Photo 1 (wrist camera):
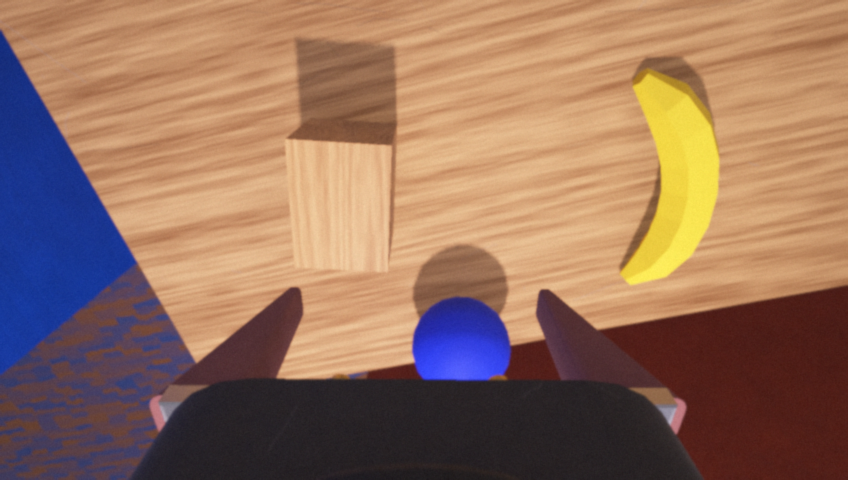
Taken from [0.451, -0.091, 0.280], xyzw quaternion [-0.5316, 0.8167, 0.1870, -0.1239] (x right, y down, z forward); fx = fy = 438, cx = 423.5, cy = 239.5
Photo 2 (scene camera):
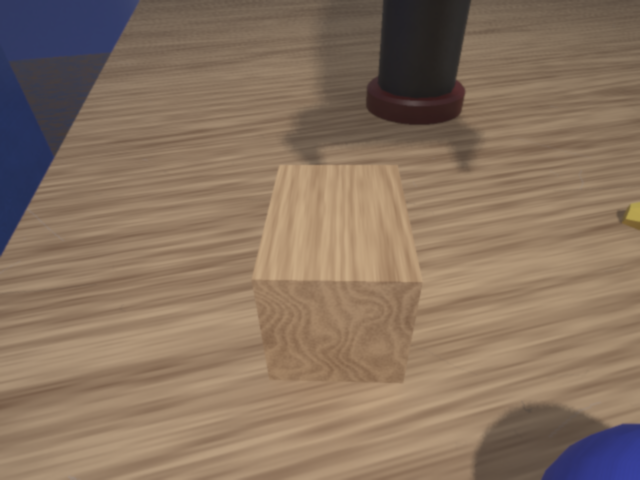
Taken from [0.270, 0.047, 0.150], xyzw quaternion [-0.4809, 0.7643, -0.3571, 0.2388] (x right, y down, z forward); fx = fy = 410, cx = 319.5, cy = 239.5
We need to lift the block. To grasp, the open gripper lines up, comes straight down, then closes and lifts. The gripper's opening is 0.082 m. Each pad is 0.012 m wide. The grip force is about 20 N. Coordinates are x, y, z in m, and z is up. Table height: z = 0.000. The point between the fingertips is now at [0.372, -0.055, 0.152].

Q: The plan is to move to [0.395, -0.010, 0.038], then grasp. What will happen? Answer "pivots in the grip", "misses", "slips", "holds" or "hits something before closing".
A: holds

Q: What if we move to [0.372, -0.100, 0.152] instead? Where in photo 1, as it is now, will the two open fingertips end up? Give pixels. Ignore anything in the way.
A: [420, 253] and [667, 255]

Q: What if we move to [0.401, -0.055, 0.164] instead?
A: [241, 247] and [517, 250]
